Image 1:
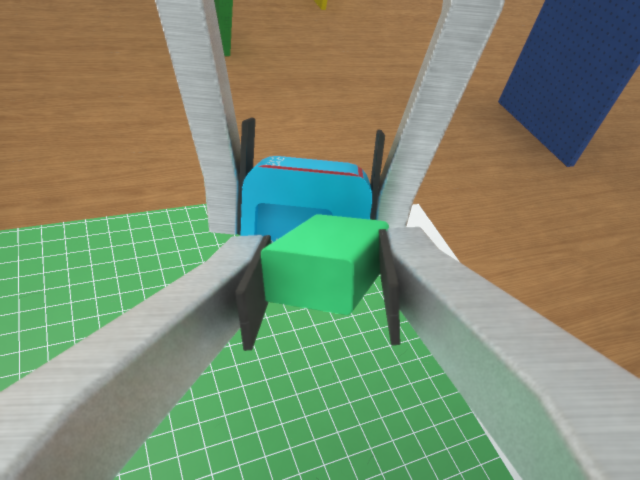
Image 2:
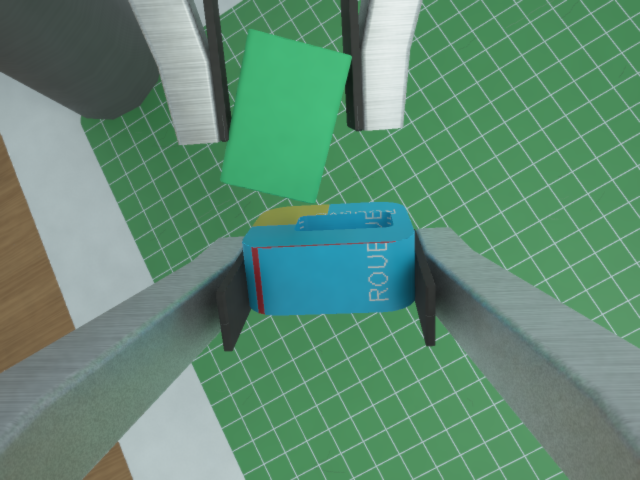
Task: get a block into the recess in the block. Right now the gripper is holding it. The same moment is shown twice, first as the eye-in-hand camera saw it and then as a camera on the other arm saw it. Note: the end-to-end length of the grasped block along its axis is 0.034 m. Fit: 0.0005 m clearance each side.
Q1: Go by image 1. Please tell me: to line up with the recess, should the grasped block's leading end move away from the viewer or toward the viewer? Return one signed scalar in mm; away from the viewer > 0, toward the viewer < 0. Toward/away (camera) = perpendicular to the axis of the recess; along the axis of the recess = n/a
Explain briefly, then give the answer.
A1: Image 1: leading end at [349, 240], recess at [292, 229]
Image 2: leading end at [269, 187], recess at [343, 221]
Let g be the gap along the axis, d the offset away from image 1's camera, and s the offset to the right in image 1
s ≈ 17.3 mm
In image 1 it looks -2.3 mm out along the axis: 0.32 g + 0.93 d - 0.17 s = -2.3
In image 2 it looks 9.2 mm out along the axis: 0.97 g + 0.26 d + 0.03 s = 9.2
Solving: g = 9.7 mm, d = -2.6 mm
Answer: 2.6

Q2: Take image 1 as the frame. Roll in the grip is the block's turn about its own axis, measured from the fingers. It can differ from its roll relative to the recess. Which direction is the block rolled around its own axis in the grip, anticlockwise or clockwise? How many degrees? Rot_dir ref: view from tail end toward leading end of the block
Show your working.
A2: Across its leading end, its midline runs from [313, 235] to [388, 244]
Square in the fingers, that would run from [313, 238] to [388, 241]
So it's rolled about 5° clockwise
Answer: Clockwise, 5°

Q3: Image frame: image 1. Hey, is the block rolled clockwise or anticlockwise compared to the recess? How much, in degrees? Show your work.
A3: Across its leading end, its midline runs from [313, 235] to [388, 244]
Matched to the recess, that would run from [313, 232] to [388, 248]
So it's rolled about 5° anticlockwise
Answer: Anticlockwise, 5°

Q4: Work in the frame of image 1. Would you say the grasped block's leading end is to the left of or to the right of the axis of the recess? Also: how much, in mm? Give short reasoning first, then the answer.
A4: Leading end at [349, 240], recess at [292, 229]
Gap along the axis ≈ 9.8 mm
Pushed straight in, it lands at [349, 229]
Its miss has a component of 56.4 px to the right
Scale that way ≈ 3.25 px/mm
Offset = 56.4 / 3.25 = 17.4 mm
Answer: Right, 17.4 mm
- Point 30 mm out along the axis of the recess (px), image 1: [280, 264]
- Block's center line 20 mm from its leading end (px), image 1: [325, 262]
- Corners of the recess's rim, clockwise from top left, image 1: [255, 202], [333, 209], [329, 255], [253, 247]
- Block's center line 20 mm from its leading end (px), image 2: [287, 105]
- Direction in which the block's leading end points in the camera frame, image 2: [-0.24, 0.92, 0.30]
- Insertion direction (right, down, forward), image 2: [0.07, 0.95, 0.29]
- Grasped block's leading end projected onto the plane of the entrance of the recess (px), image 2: [273, 226]

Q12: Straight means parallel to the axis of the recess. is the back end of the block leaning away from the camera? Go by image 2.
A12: no

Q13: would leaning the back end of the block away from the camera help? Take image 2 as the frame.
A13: yes
